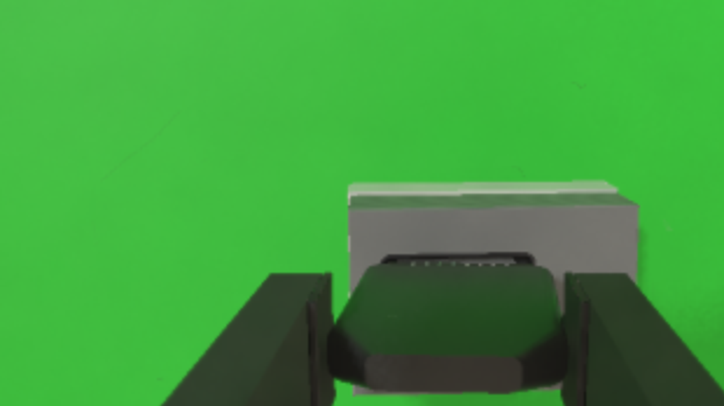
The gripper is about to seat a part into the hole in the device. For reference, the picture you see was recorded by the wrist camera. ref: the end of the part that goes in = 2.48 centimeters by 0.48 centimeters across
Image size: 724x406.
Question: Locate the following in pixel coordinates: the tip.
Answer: [460, 277]
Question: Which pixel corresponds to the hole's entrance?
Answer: [458, 271]
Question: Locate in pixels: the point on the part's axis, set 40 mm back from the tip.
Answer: [445, 360]
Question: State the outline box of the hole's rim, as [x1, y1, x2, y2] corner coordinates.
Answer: [382, 255, 533, 286]
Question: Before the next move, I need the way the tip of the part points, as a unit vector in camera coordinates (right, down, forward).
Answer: [0.06, -0.15, 0.99]
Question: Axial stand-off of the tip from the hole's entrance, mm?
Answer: Hard to tell from nearly end-on: about 0 to 11 mm. A look from the side would settle it.
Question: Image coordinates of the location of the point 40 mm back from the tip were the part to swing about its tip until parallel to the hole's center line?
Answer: [491, 354]
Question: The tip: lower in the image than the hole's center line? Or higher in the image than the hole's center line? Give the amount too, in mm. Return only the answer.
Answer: 0.0 mm
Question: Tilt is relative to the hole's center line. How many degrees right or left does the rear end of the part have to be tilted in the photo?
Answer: 7.9° right.
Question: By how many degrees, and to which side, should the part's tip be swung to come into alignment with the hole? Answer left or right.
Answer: 7.9 degrees, left
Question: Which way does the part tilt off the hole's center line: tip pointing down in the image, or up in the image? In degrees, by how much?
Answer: up, 1.0 degrees
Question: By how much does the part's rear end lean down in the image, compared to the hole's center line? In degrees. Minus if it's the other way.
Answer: 1.0
